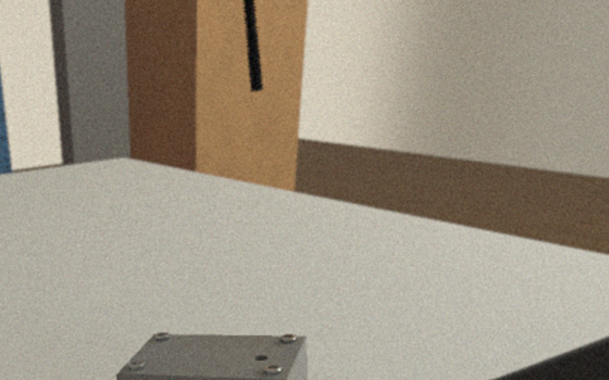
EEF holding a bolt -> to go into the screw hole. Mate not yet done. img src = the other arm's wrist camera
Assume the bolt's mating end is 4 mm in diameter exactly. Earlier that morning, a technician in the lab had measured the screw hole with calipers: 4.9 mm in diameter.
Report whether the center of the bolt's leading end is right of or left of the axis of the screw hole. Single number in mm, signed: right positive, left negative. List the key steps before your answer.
Tip at [256, 90], screw hole at [260, 358]
Gap along the axis ≈ 80.6 mm
Pushed straight in, it lands at [267, 358]
Its miss has a component of 6.7 px right
Scale that way ≈ 3.03 px/mm
Offset = 6.7 / 3.03 = 2.2 mm
Answer: 2.2
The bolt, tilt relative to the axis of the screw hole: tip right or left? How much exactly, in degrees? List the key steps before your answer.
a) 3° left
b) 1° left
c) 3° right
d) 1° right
Tip at [256, 90]
20 mm back along its center line: [249, 8]
If it were straight, that would be at [253, 7]
The difference has a component of 4.3 px left
At about 3.83 px/mm, that's 4.3 / 3.83 = 1.1 mm
Its rear end leans asin(1.1 / 20) = 3° that way, so its tip points right
Answer: c
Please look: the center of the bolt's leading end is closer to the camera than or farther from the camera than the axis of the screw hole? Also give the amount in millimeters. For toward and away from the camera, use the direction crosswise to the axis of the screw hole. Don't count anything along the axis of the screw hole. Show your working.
Tip at [256, 90], screw hole at [260, 358]
Gap along the axis ≈ 80.6 mm
Pushed straight in, it lands at [267, 358]
Its miss has a component of 0.5 px closer to the camera
Scale that way ≈ 1.14 px/mm
Offset = 0.5 / 1.14 = 0.4 mm
Answer: closer, 0.4 mm
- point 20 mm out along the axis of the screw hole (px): [258, 300]
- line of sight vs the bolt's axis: 82°
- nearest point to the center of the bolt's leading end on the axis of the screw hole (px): [248, 91]
